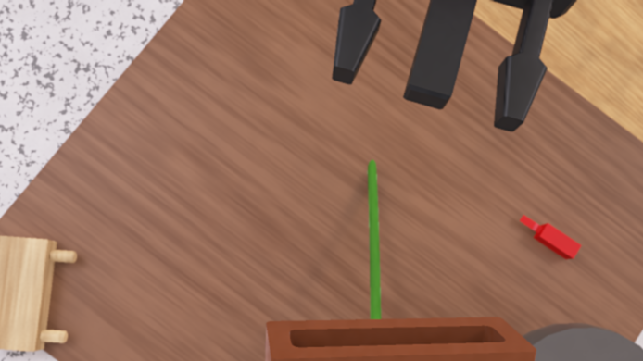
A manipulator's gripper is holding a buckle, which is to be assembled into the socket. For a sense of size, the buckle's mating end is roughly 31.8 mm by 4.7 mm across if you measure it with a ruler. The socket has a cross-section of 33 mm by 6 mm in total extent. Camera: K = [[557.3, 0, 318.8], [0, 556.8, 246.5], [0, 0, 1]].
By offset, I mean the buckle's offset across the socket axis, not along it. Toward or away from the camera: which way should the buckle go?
Toward the camera
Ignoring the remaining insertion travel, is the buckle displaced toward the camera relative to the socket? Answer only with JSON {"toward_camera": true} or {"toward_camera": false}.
{"toward_camera": false}
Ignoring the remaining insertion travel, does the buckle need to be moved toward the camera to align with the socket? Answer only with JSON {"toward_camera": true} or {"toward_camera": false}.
{"toward_camera": true}
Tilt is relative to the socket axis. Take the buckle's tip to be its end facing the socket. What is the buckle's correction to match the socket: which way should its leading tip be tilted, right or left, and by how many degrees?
Right, 9.0 degrees
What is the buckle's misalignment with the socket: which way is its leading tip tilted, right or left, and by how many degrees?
Left, 9.0 degrees
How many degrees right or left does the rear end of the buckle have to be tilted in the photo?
9.0° left.
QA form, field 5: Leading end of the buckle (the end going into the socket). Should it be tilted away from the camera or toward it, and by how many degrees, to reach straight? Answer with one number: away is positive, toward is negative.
27.1°
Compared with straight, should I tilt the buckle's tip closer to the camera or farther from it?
Farther from the camera.
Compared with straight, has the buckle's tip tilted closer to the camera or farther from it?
Closer to the camera.
